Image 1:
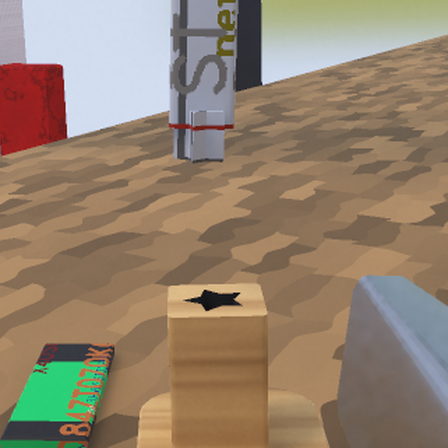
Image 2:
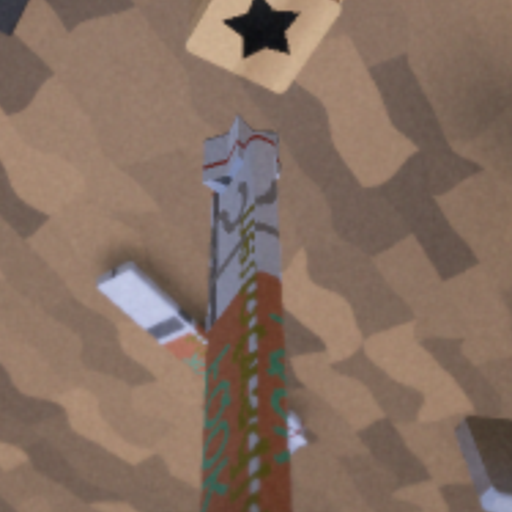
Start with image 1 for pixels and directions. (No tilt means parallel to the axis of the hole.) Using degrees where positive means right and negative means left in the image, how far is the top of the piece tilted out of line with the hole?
3°

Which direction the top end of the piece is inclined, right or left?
It is inclined to the right.

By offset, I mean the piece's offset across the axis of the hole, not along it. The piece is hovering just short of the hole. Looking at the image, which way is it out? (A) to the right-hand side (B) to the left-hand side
B

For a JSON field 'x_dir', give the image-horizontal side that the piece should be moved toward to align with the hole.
right

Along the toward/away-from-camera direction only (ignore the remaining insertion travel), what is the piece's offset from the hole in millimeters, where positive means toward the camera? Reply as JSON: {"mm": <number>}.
{"mm": -1.7}

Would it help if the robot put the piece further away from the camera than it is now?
No

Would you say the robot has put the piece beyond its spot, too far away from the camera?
Yes
